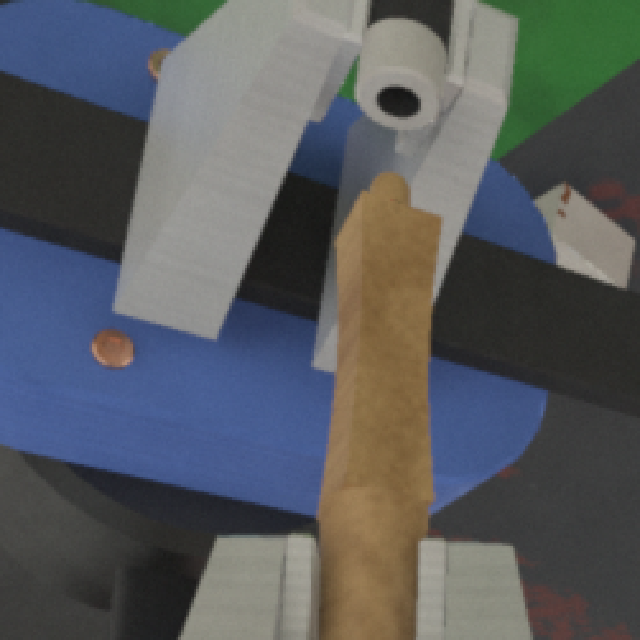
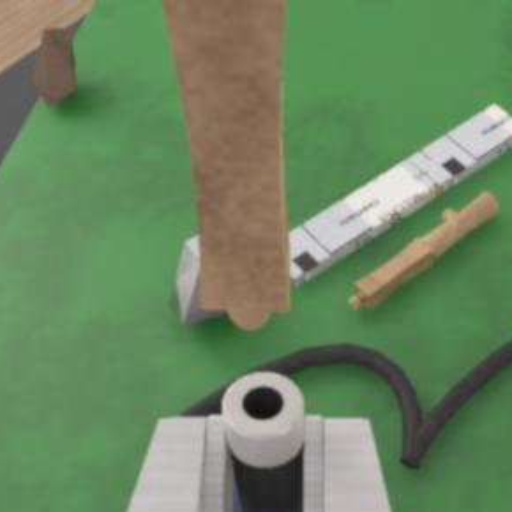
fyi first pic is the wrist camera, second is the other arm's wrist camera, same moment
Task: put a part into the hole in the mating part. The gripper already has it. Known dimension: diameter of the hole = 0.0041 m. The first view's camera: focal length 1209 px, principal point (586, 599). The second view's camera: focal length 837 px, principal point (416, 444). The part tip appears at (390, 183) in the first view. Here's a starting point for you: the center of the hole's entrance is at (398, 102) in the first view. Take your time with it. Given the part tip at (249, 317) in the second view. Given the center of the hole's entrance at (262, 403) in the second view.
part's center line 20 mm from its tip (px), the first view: (381, 376)
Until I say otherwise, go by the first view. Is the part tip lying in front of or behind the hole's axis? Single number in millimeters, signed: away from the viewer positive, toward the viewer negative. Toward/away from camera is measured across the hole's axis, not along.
-2
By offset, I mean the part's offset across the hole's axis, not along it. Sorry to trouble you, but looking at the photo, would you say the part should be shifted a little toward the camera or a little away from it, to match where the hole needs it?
away
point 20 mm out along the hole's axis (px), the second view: (247, 264)
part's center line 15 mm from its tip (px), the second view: (241, 184)
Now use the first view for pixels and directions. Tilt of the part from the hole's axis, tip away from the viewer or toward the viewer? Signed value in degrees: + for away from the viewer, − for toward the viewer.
2
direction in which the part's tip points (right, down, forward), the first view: [-0.02, -0.93, 0.37]
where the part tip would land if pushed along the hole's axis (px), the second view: (257, 387)
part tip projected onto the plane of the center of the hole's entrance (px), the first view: (400, 86)
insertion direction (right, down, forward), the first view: [0.02, -0.94, 0.35]
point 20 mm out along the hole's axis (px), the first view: (381, 282)
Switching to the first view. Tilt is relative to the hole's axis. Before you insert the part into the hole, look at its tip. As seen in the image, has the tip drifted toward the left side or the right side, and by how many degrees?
The left side, 2 degrees
